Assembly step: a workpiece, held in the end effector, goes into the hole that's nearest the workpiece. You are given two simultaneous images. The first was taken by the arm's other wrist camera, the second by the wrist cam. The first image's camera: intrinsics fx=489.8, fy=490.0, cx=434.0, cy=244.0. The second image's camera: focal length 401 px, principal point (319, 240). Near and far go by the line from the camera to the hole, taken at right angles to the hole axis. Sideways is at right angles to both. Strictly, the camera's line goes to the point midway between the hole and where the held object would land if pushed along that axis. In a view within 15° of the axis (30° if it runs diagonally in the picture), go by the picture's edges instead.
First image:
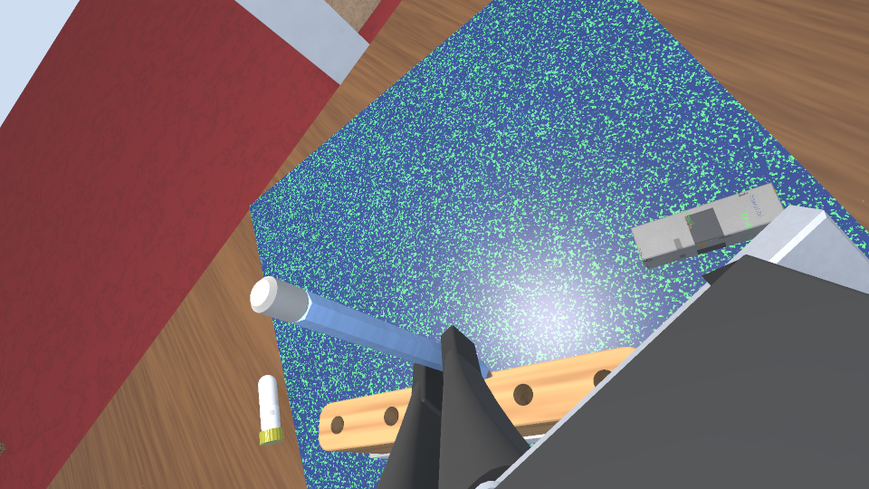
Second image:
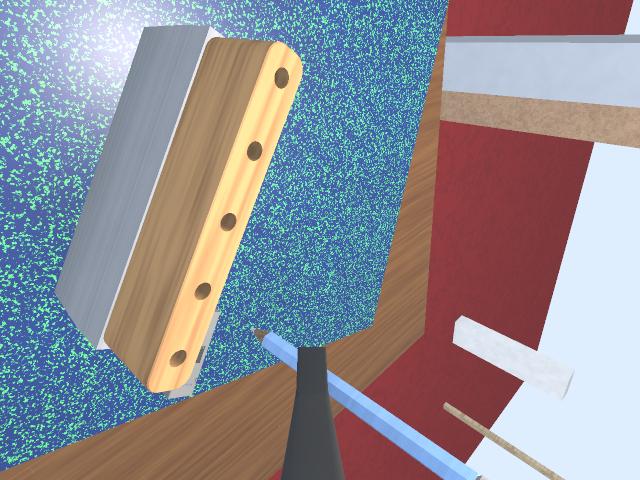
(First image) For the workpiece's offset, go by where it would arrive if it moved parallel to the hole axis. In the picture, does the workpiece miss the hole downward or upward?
It misses upward in the picture.

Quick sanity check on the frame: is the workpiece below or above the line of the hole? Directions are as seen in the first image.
Above
